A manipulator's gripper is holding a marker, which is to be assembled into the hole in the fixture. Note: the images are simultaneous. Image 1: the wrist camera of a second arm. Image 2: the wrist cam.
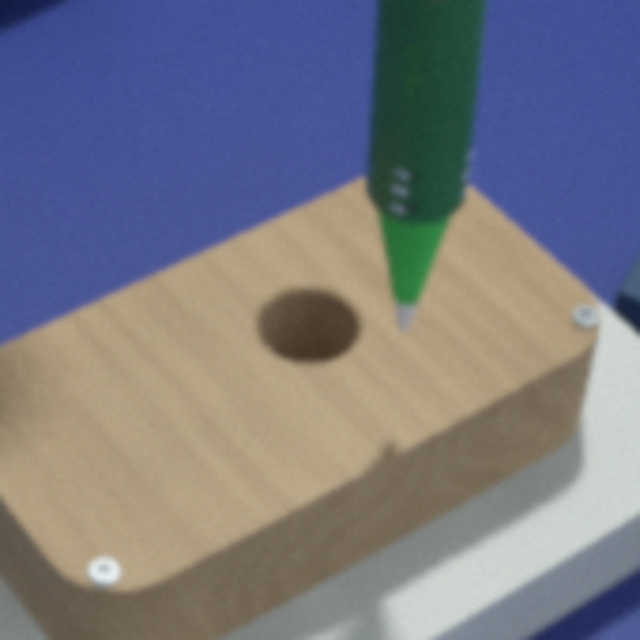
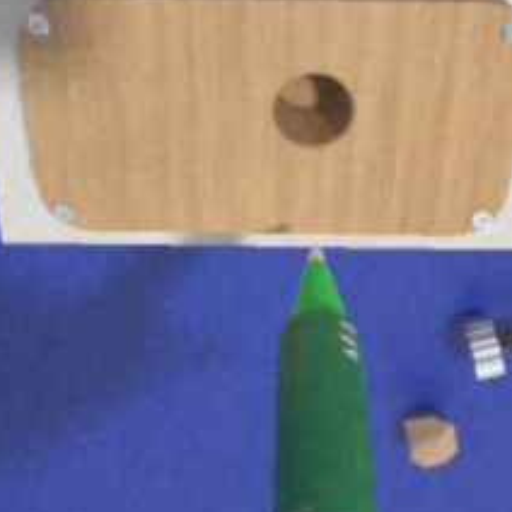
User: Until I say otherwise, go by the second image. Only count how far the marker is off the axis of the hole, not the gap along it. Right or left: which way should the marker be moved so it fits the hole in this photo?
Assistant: right
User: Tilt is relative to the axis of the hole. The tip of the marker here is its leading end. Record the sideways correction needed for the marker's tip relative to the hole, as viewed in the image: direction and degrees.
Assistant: Left, 2.1°
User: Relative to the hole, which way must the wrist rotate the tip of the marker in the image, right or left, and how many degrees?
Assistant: Left, 2.1 degrees
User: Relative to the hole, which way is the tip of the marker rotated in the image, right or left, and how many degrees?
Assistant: Right, 2.1 degrees
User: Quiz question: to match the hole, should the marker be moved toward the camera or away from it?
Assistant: Toward it
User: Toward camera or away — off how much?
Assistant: 23 mm away from the camera.
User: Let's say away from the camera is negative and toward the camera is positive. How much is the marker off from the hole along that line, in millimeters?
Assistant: -23 mm
